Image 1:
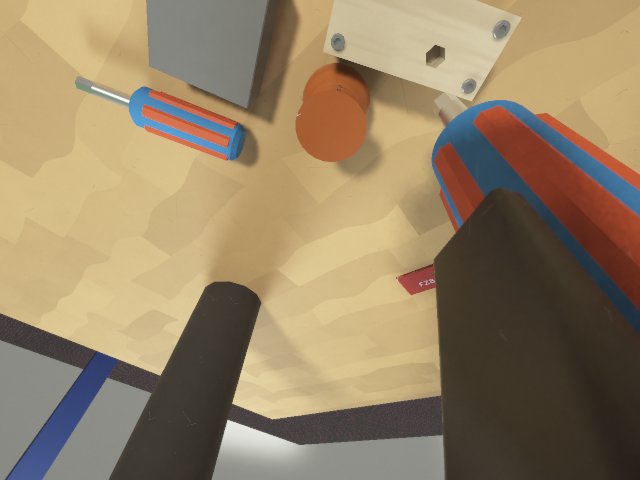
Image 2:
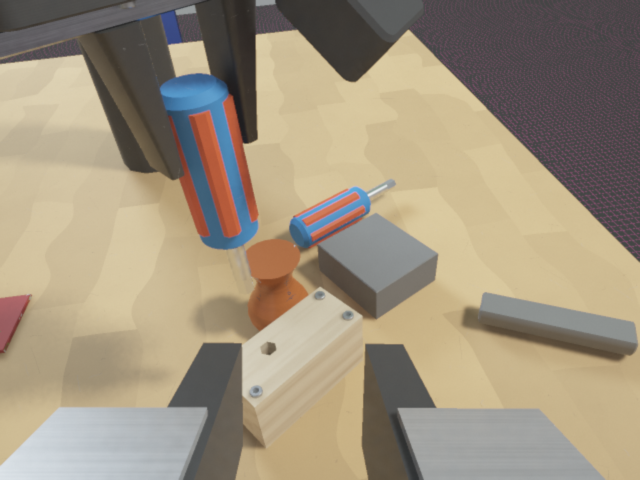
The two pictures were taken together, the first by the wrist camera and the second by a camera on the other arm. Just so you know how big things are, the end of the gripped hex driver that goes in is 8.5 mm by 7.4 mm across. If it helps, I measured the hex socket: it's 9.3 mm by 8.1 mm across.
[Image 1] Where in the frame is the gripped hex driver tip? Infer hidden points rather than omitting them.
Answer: [443, 103]
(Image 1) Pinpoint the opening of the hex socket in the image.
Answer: [435, 56]
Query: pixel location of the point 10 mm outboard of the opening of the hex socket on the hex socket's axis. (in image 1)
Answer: [440, 61]
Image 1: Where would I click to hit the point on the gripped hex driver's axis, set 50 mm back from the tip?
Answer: [499, 174]
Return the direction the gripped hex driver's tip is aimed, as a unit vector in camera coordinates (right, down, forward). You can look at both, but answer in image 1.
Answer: [0.05, -0.68, 0.73]
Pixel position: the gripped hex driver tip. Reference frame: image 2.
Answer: [246, 289]
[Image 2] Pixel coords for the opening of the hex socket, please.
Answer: [268, 348]
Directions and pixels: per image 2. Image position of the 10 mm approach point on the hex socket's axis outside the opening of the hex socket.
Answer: [265, 336]
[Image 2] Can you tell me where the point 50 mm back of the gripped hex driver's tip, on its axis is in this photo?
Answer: [222, 206]
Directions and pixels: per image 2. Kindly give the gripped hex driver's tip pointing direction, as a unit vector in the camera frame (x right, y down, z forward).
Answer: [0.09, 0.74, 0.66]
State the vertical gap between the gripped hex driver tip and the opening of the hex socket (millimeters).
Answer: 38.1 mm
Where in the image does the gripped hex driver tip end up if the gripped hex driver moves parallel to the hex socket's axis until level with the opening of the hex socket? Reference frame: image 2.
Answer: [258, 339]
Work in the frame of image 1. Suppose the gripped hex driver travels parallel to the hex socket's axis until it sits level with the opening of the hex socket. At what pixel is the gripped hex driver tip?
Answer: [425, 77]
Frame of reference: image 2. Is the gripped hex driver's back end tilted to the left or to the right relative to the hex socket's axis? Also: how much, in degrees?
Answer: left, 2 degrees
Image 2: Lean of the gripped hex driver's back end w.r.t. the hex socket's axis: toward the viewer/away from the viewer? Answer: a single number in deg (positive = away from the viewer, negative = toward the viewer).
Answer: -1
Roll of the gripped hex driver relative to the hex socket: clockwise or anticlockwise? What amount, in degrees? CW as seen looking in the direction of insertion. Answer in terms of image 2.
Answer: 0 degrees
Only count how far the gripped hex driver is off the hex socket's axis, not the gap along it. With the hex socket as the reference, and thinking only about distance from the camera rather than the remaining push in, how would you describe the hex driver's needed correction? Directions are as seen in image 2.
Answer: Closer to the camera
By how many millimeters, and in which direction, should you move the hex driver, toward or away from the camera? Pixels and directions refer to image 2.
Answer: 7.5 mm toward the camera
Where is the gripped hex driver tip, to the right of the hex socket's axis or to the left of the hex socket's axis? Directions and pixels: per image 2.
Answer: left
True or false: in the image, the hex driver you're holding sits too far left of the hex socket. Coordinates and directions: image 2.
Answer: True
